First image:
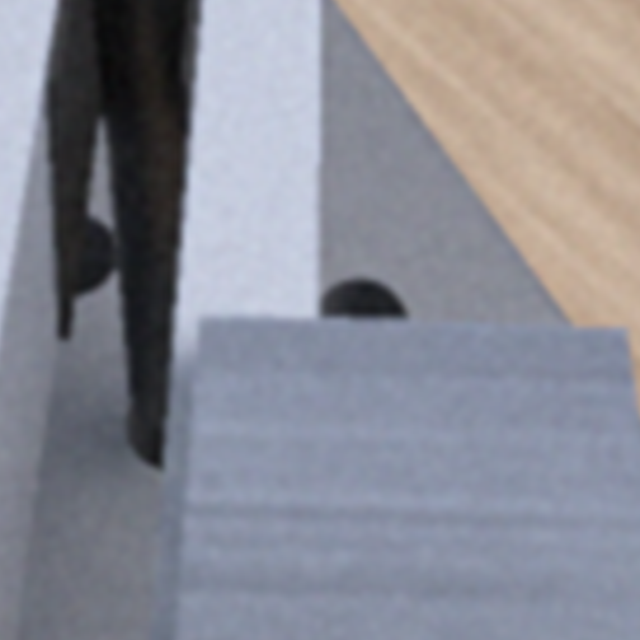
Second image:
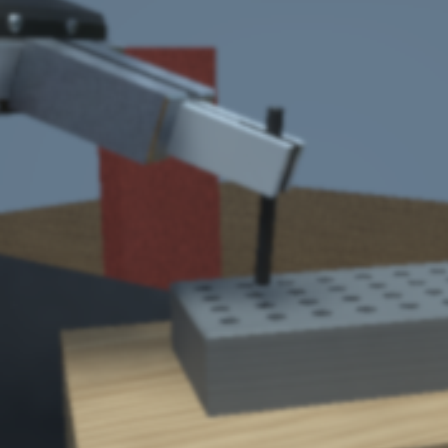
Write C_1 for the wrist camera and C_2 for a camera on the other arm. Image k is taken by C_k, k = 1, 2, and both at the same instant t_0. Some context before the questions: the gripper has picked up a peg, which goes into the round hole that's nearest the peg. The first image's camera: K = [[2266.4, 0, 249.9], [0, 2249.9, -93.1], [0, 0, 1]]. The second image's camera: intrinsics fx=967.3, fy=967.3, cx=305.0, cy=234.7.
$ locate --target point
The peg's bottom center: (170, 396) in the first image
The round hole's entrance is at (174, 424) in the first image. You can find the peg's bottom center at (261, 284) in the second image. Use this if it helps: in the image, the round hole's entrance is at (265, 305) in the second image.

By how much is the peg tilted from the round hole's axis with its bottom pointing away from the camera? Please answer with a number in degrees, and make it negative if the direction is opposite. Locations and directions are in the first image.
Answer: -6
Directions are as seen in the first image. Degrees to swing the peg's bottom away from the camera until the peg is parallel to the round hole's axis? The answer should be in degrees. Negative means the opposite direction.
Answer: 6
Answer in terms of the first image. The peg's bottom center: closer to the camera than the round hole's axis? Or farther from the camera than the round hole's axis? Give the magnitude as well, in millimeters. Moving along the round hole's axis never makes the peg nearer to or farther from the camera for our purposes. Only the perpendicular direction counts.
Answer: Closer, 0.9 mm
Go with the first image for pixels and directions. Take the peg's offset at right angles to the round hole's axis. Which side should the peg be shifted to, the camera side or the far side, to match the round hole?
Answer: The far side, 0.9 mm.
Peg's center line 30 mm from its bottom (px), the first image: (153, 123)
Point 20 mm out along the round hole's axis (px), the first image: (164, 293)
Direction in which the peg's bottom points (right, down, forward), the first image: [0.00, 0.65, 0.76]
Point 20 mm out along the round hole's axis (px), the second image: (263, 243)
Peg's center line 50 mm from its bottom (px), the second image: (274, 126)
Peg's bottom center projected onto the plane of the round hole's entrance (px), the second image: (262, 305)
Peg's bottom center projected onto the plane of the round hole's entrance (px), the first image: (173, 438)
